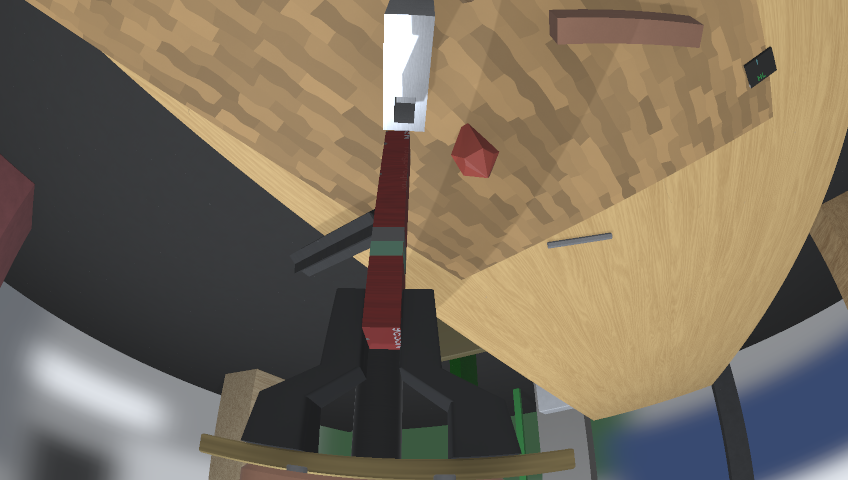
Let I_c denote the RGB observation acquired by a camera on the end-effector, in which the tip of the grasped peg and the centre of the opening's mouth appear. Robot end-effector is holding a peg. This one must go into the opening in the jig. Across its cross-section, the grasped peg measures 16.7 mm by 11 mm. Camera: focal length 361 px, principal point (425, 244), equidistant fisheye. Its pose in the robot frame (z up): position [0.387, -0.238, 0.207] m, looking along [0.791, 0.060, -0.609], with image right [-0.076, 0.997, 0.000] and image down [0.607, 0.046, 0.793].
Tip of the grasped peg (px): (398, 144)
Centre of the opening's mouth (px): (404, 110)
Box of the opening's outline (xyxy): [393, 96, 415, 123]
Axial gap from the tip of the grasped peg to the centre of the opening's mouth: 32.8 mm
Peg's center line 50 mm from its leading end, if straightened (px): (391, 223)
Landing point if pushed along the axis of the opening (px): (402, 109)
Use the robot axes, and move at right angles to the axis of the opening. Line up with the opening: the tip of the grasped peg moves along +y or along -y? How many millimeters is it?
+y, 1.3 mm
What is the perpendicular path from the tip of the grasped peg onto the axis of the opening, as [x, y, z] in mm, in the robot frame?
[0.3, 1.3, 0.0]
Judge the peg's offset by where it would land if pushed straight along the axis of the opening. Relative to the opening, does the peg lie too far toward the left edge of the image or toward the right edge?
It lies too far toward the left edge.
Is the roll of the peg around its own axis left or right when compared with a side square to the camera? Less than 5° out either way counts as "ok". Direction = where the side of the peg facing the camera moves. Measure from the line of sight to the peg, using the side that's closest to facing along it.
Left
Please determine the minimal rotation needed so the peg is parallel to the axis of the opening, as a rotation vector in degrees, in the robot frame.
[0, 1, 0]
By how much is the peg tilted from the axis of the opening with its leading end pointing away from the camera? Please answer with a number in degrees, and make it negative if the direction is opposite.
1.0
